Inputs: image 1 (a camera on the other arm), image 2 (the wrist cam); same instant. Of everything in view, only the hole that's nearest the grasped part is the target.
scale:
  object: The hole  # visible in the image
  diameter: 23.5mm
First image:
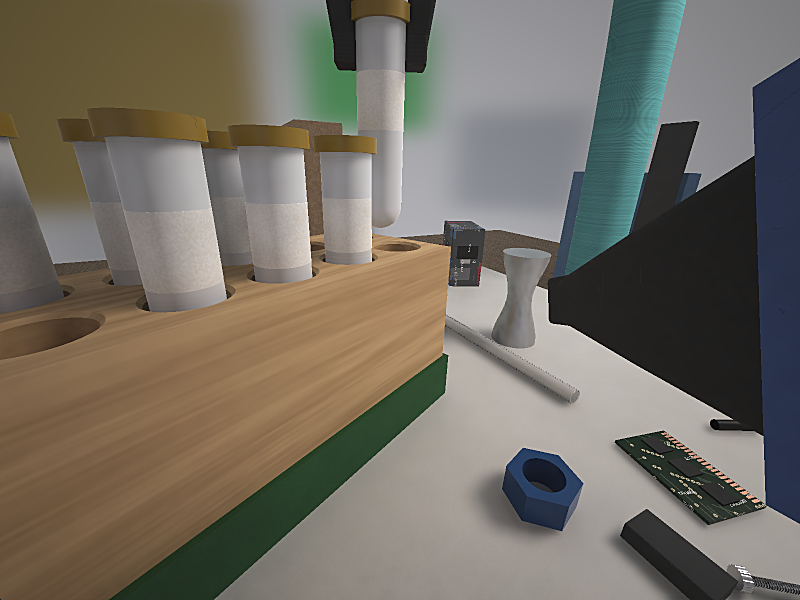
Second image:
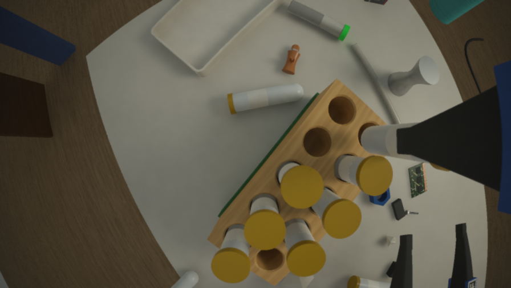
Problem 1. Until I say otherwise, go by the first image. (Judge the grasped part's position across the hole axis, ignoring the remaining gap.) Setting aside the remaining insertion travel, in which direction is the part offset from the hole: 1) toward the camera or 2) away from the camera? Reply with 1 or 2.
1
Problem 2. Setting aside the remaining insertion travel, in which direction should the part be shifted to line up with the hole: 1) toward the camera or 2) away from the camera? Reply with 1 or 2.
2
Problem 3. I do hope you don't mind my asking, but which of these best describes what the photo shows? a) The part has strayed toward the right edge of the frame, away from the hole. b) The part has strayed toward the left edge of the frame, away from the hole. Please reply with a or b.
b
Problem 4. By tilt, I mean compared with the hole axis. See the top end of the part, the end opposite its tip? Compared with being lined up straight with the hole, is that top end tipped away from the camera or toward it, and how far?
Toward the camera, 2 degrees.
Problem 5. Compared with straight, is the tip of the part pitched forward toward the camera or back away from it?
The tip is pitched back away from the camera.
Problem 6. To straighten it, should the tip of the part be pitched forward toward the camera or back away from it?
The tip should be pitched forward toward the camera.
